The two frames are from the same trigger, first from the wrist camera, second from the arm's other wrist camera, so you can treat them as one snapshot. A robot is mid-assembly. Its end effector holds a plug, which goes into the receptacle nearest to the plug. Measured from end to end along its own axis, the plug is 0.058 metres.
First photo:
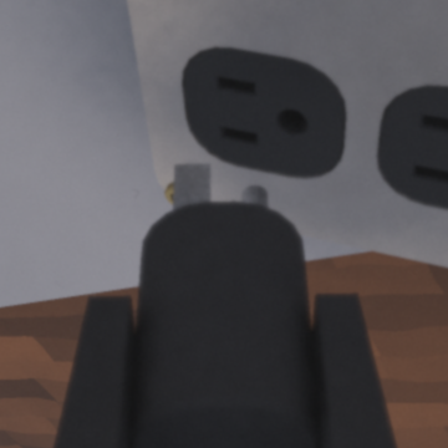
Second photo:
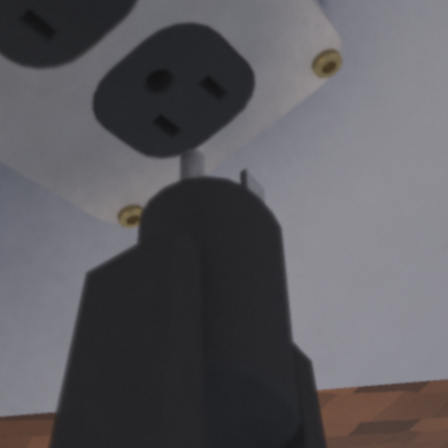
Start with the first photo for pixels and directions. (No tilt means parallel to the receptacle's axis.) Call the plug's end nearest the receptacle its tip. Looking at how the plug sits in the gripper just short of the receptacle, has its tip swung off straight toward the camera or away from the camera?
Its tip has swung 15° away from the camera.

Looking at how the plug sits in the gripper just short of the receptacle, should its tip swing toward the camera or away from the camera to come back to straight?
Its tip should swing 15° toward the camera.

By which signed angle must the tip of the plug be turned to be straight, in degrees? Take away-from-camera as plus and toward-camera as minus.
-15°

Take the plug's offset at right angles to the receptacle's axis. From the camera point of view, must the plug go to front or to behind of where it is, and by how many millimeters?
To behind, 1 mm

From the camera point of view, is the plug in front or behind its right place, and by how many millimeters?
In front, 1 mm

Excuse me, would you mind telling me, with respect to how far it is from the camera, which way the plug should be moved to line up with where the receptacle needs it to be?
Farther from the camera

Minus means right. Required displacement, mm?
-1 mm

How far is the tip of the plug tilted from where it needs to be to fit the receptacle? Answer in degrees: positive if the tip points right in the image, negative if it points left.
-15°
